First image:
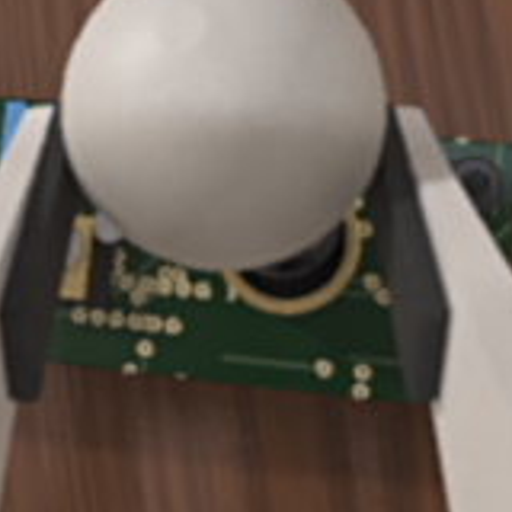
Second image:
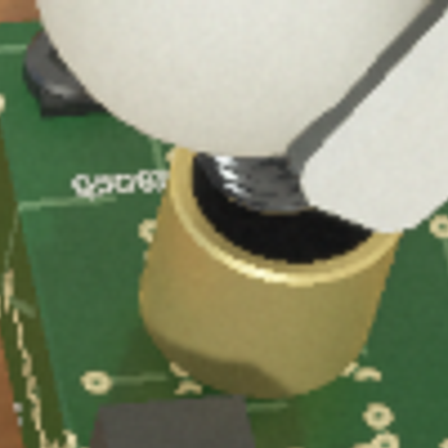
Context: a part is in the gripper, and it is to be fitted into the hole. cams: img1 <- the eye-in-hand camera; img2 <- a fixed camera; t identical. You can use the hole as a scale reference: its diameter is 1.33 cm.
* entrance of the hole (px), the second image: [290, 184]
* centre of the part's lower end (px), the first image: [285, 226]
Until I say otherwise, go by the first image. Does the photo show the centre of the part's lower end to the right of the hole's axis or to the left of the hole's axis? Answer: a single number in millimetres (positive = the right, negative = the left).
0.1
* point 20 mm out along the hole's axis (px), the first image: [277, 230]
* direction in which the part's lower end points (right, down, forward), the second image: [0.26, 0.27, 0.93]
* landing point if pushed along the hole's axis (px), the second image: [272, 186]
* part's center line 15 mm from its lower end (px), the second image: [269, 27]
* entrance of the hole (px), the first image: [287, 240]
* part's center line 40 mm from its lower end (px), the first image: [185, 35]
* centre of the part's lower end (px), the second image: [287, 135]
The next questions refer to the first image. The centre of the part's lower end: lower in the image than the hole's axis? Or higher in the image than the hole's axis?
higher
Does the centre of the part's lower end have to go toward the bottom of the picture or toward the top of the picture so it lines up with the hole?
down
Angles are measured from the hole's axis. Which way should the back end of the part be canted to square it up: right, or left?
It should be canted right.
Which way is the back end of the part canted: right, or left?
It's canted left.
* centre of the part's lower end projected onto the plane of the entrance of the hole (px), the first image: [287, 229]
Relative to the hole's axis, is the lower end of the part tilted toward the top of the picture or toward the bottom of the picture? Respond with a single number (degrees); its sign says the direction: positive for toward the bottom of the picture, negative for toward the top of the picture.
18
